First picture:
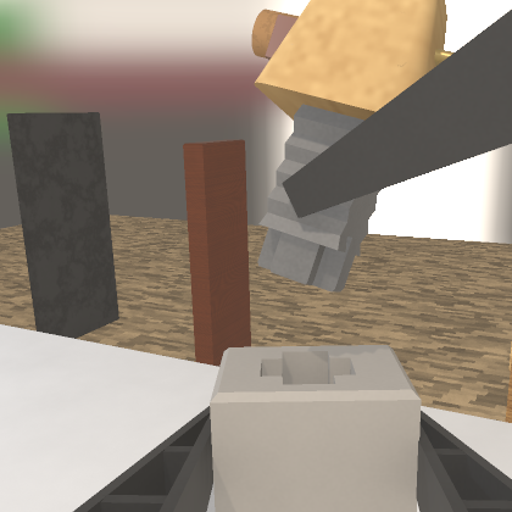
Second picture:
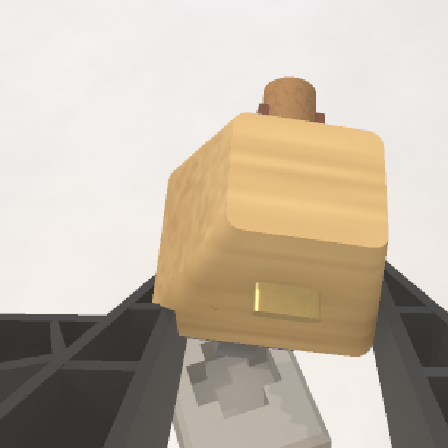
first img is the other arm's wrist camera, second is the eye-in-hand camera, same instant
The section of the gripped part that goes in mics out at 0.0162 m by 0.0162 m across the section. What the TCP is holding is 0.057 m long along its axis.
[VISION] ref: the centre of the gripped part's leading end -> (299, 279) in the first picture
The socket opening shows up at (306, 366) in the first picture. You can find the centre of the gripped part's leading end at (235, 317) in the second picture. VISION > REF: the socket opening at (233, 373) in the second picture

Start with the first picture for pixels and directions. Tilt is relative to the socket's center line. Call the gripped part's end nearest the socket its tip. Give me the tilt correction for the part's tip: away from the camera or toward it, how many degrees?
Away from the camera, 7.6°
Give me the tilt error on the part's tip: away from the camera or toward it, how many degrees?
Toward the camera, 7.6°
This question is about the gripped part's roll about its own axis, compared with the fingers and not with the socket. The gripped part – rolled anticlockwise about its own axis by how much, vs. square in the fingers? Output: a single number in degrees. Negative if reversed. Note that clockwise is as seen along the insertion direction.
-1.8
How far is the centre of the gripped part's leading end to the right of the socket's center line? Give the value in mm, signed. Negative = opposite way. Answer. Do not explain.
-1.2
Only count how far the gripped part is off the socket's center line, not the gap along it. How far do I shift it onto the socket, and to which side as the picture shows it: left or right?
1.2 mm to the right
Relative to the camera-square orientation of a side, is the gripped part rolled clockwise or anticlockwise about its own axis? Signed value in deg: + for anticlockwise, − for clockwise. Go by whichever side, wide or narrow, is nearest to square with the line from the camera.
-15.8
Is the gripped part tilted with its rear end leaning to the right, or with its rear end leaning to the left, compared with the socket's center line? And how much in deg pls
right, 19.0°
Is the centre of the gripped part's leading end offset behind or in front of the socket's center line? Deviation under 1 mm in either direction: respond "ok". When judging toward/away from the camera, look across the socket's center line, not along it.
behind
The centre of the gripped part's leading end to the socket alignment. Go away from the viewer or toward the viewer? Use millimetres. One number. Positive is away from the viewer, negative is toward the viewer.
-1.4
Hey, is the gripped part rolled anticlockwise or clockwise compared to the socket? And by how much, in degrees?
clockwise, 20.3°
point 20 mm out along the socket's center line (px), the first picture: (306, 268)
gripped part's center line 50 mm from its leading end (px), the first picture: (384, 25)
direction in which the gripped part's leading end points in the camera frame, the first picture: [-0.31, 0.94, 0.11]
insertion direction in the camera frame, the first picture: [0.02, 0.97, 0.23]
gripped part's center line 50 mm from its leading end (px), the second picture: (296, 201)
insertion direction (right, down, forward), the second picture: [0.04, 0.76, 0.65]
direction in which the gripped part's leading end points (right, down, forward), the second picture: [-0.17, 0.53, 0.83]
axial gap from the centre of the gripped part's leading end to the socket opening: 17.7 mm
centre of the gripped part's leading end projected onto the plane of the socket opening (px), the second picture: (238, 366)
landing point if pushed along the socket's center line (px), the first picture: (300, 364)
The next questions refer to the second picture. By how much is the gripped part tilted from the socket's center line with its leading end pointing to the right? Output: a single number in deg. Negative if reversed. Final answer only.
-11.1
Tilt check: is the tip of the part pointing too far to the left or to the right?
left
